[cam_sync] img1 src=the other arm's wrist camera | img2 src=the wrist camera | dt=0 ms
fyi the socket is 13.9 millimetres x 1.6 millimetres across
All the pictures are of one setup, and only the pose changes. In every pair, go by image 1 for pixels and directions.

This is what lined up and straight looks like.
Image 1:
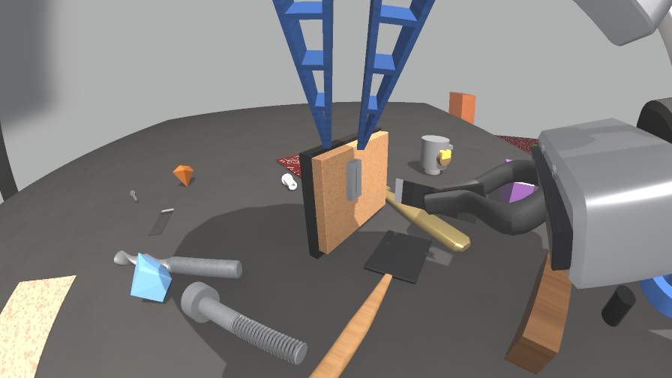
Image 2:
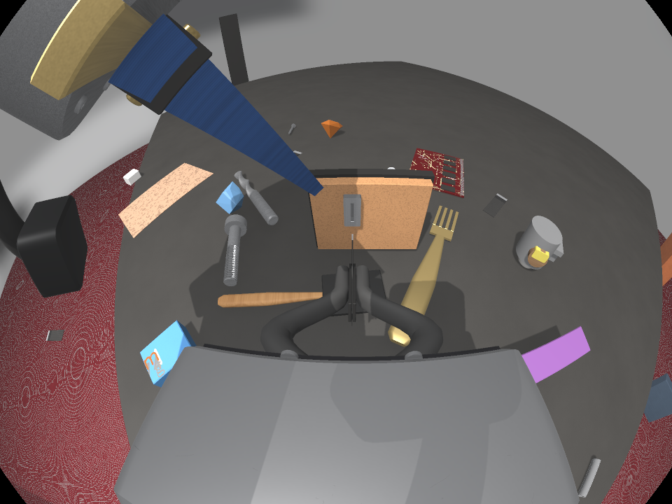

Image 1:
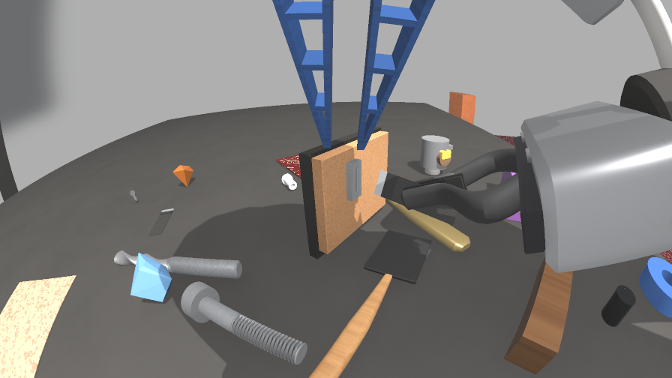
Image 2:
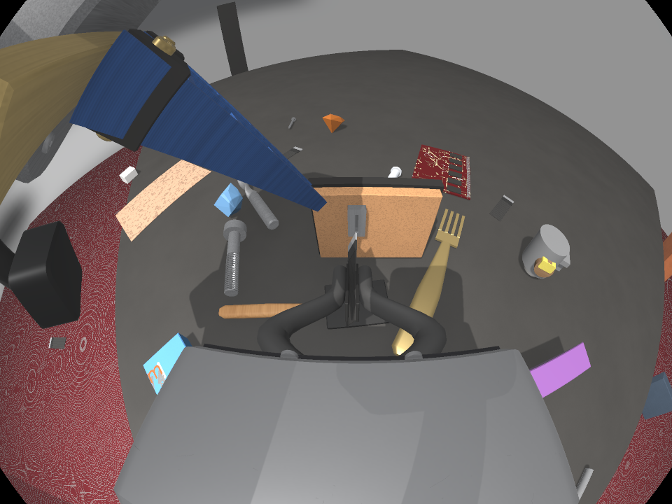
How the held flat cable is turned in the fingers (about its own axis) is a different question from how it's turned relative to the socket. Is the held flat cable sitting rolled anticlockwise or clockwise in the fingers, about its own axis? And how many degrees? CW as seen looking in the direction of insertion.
clockwise, 17.0 degrees

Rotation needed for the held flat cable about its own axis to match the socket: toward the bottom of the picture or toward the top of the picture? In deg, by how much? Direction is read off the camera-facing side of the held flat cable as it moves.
down, 17.1 degrees

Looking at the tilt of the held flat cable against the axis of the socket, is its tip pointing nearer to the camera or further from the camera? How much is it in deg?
nearer, 2.5 degrees

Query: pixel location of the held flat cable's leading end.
(377, 181)

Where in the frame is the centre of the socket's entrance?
(356, 180)

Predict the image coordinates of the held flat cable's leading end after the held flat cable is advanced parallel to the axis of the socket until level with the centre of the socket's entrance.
(354, 176)
